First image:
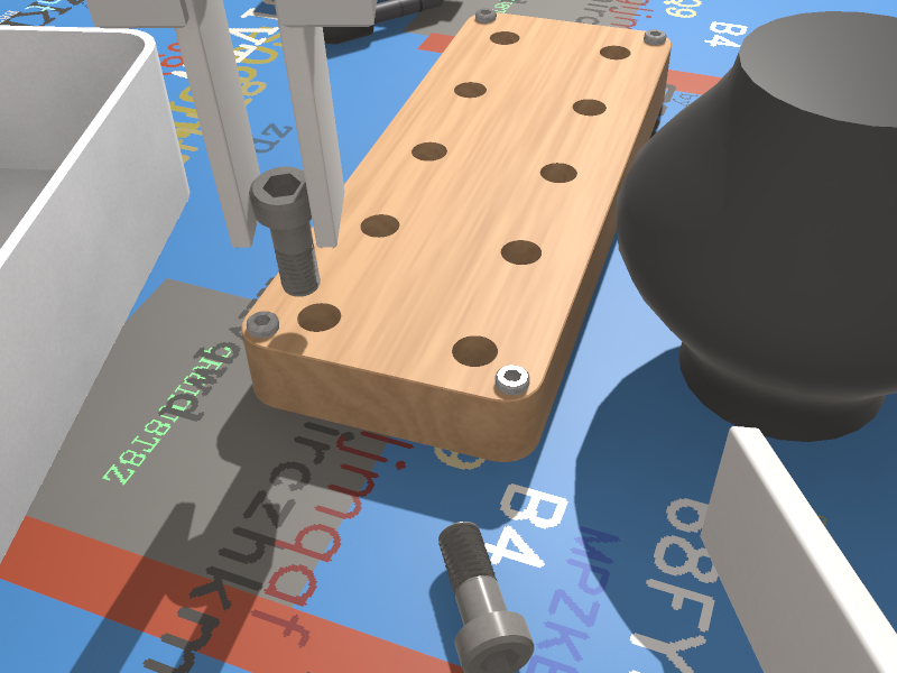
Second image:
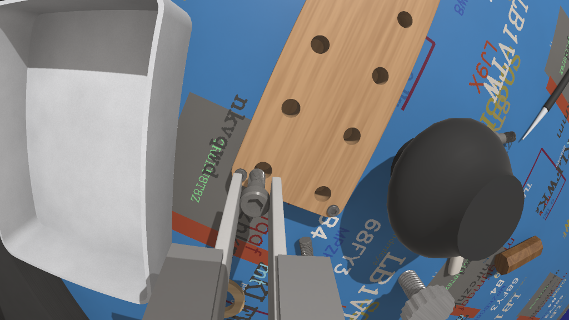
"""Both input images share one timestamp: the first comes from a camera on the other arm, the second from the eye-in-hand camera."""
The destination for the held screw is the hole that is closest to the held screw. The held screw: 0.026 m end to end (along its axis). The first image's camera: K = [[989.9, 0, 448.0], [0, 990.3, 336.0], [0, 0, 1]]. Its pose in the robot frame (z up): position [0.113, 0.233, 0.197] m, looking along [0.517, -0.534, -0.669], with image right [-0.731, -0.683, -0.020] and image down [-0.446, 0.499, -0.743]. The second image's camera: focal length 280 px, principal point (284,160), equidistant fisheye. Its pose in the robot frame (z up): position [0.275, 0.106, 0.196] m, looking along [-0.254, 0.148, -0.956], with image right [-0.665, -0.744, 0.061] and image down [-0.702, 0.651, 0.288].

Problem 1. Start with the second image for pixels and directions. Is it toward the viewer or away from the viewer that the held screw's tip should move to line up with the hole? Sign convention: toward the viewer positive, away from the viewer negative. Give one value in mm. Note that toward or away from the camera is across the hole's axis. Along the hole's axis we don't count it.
-0.3

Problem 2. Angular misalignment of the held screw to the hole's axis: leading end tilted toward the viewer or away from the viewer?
Toward

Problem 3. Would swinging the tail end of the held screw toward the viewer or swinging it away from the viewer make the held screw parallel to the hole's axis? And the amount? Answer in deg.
Toward, 7°
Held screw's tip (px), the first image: (301,283)
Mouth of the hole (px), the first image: (319,317)
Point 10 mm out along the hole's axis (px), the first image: (313,280)
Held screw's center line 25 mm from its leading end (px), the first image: (282,190)
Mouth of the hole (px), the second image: (263,170)
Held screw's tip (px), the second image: (257,175)
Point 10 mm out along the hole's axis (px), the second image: (262,177)
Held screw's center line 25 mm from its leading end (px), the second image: (254,204)
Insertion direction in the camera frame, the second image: [-0.06, -0.29, 0.96]
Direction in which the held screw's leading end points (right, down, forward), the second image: [-0.04, -0.41, 0.91]
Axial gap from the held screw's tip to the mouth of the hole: 8.9 mm
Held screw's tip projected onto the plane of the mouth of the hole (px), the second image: (257,169)
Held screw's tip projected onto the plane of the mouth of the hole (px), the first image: (306,316)

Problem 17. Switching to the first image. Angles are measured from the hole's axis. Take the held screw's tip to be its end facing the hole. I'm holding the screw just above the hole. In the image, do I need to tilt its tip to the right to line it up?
No

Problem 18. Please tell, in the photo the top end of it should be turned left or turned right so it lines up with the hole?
right

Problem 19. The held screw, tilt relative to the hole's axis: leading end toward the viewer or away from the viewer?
Away

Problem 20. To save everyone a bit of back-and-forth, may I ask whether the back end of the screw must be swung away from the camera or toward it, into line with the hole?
Away
